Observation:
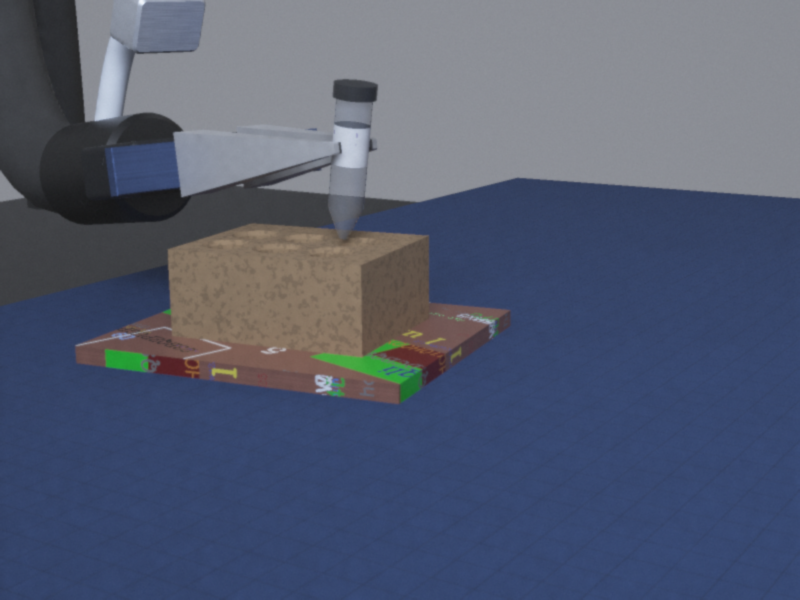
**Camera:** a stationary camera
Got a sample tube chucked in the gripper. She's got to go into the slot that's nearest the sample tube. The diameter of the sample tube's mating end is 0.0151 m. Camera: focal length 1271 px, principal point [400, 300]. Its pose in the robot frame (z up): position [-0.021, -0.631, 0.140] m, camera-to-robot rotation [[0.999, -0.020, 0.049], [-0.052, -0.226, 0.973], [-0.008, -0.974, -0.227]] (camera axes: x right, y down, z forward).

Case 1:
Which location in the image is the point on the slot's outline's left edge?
[335, 242]
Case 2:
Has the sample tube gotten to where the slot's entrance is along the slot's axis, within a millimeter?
Yes
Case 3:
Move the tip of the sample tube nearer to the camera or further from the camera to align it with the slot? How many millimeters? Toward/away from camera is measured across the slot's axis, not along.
Hard to tell from this view: probably between 8.0 mm nearer and 2.0 mm further. I'd look again from closer, or from another side.
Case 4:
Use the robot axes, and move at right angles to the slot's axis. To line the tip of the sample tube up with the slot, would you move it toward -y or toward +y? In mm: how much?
Hard to tell from this view: probably between 12.0 mm -y and 2.0 mm -y. A closer look or another angle would help.
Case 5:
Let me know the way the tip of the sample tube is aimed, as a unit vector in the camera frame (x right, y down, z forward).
[-0.09, 0.94, 0.33]
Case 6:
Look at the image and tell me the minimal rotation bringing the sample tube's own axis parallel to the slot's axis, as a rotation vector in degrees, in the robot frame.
[-6, -5, 0]
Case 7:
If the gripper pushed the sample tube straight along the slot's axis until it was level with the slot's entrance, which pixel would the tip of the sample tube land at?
[343, 240]
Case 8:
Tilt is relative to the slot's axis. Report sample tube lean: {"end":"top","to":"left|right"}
{"end":"top","to":"right"}
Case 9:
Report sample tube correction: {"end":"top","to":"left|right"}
{"end":"top","to":"left"}
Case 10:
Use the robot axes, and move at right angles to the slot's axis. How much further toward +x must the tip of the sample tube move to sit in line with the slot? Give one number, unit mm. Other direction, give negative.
5.3
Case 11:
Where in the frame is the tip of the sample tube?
[343, 238]
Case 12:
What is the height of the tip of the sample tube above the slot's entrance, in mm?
0.9 mm
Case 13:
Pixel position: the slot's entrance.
[356, 242]
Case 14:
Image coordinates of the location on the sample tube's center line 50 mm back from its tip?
[352, 120]
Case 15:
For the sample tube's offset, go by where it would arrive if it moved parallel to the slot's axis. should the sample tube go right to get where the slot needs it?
yes
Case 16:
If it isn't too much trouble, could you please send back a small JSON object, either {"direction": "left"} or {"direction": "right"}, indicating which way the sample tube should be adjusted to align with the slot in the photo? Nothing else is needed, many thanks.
{"direction": "right"}
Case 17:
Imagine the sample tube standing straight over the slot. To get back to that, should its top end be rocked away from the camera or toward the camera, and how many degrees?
Away from the camera, 6 degrees.
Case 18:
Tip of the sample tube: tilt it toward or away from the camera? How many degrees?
Toward, 6°
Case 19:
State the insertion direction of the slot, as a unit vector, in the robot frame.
[0.00, 0.00, -1.00]
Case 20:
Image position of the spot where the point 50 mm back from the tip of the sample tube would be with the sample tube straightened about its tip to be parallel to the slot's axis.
[341, 118]
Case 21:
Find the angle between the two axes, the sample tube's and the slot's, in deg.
8°
